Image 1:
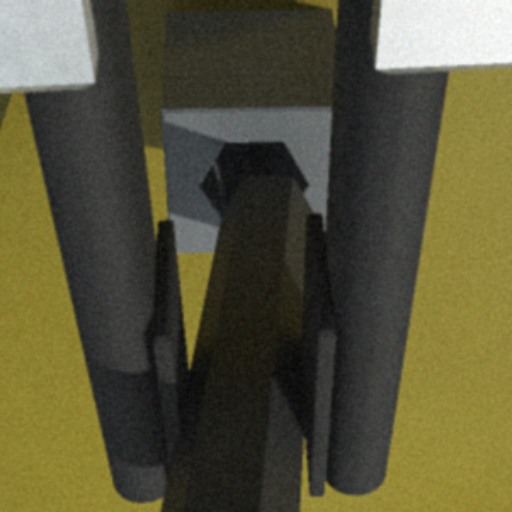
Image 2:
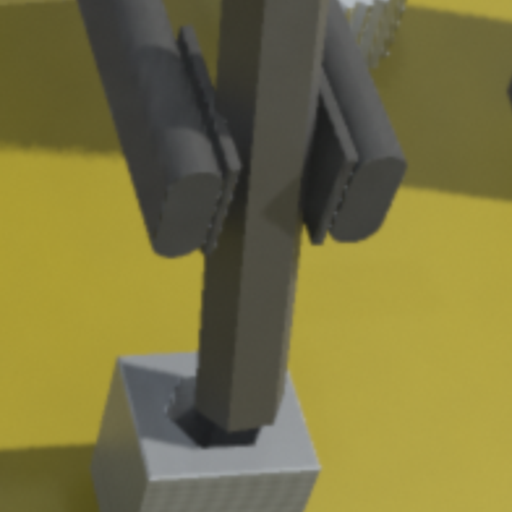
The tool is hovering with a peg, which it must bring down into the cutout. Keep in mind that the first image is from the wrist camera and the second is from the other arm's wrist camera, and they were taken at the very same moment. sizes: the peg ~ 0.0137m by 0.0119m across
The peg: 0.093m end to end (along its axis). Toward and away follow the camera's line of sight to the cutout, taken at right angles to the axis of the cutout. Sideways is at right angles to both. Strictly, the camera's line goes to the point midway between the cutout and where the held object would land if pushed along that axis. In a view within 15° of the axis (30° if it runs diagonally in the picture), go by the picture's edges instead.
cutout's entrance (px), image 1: (254,186)
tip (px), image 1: (268,215)
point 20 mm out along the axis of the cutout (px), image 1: (258,270)
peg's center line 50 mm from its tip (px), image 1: (241,425)
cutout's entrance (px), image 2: (217,410)
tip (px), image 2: (239,400)
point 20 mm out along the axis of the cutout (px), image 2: (244,324)
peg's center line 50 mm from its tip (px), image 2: (263,127)
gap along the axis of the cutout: 4 mm
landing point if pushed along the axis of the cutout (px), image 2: (233,419)
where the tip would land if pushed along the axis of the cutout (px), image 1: (267,197)

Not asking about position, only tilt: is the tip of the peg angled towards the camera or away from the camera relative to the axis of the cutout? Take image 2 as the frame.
towards

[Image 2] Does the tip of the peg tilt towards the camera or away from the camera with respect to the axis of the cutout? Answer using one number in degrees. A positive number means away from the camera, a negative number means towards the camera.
-5

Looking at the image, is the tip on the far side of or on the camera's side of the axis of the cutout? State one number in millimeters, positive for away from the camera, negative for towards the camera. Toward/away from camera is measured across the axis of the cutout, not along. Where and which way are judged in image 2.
-1

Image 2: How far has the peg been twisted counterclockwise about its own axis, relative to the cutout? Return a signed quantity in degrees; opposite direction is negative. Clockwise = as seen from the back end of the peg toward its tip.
2

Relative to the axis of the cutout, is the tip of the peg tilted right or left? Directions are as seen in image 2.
right

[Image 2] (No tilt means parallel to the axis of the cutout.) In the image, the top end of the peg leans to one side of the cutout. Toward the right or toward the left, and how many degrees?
Toward the left, 9°

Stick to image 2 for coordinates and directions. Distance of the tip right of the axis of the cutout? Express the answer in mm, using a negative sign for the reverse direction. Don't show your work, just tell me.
3
